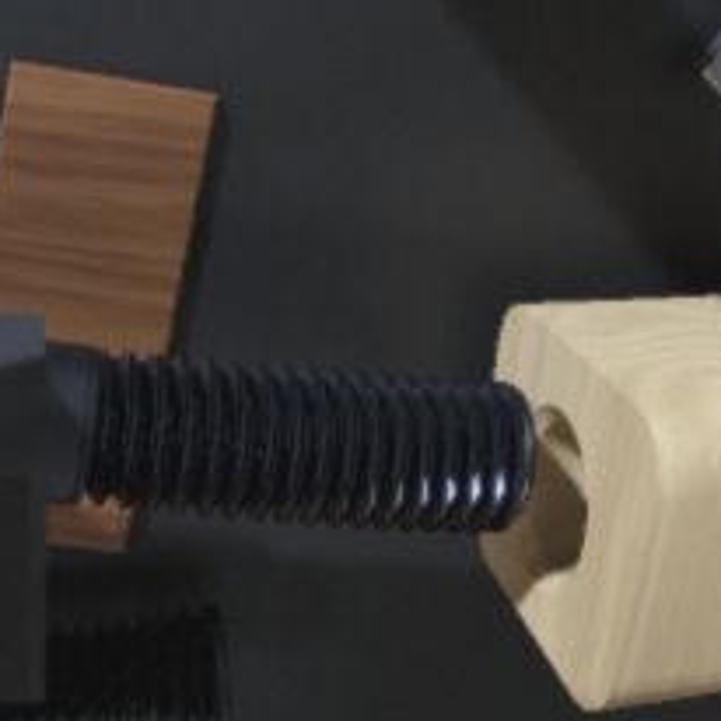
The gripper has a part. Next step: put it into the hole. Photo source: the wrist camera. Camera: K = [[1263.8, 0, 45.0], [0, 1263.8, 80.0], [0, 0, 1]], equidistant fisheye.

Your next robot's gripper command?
Tilt the part's rear end 5.6° toward the bottom of the picture and 3.5° to the far side, pivoting on its tip. Shift the part 5.6 mm toward the bottom of the picture and 5.1 mm to the far side. Then guide it straight in.
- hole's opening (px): (547, 498)
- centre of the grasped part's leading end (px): (505, 458)
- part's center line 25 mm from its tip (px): (320, 447)
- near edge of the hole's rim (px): (581, 497)
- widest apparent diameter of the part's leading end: 141 px
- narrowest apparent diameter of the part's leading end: 59 px
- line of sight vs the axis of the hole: 66.5°
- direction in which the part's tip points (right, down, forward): [0.99, 0.13, 0.04]
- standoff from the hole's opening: 8.0 mm
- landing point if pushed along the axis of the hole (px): (562, 454)
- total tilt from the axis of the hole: 6.7°
